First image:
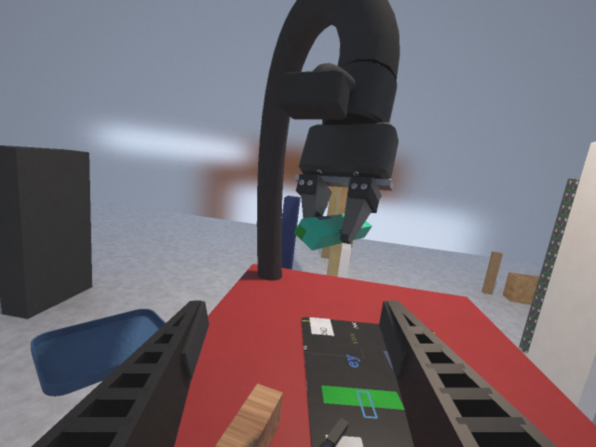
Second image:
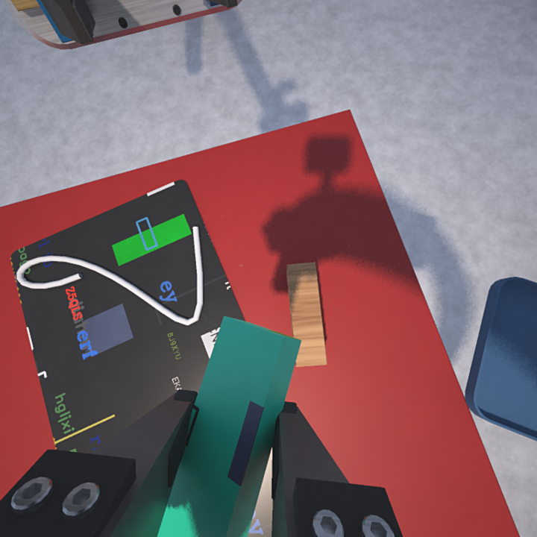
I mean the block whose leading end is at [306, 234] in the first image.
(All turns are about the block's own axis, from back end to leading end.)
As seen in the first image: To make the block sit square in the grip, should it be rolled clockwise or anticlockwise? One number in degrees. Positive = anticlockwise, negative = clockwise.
29
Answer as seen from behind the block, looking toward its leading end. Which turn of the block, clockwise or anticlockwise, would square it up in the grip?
Clockwise
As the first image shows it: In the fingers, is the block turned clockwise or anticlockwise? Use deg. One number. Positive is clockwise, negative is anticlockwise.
29
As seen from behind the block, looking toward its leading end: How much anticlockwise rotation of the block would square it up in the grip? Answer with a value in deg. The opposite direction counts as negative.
-29
